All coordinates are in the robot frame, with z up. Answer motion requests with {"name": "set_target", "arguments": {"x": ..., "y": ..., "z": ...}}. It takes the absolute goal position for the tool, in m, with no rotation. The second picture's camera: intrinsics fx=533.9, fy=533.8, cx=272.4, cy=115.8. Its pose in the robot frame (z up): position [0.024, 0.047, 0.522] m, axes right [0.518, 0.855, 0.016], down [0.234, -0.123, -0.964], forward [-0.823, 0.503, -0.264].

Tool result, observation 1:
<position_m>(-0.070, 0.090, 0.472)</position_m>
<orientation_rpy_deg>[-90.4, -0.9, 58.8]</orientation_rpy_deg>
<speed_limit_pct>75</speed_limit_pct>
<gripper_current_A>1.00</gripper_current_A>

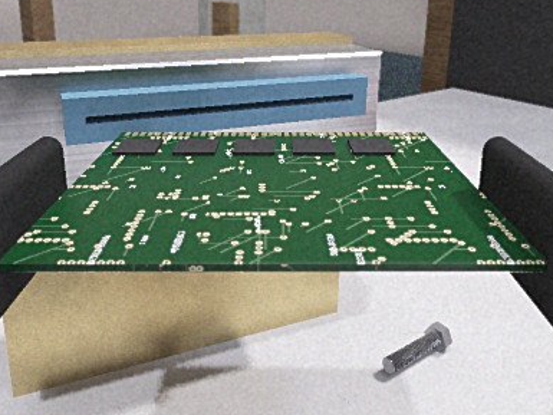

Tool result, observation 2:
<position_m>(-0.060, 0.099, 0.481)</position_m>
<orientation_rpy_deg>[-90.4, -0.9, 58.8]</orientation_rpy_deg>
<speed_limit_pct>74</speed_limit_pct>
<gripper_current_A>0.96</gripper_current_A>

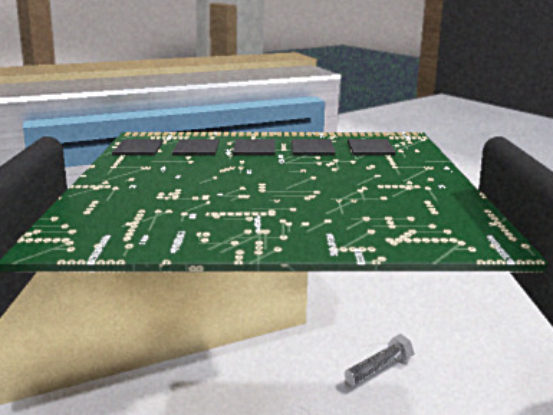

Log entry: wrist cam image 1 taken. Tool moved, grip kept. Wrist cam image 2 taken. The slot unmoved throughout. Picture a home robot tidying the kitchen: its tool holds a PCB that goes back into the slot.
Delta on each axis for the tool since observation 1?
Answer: (0.010, 0.009, 0.009)
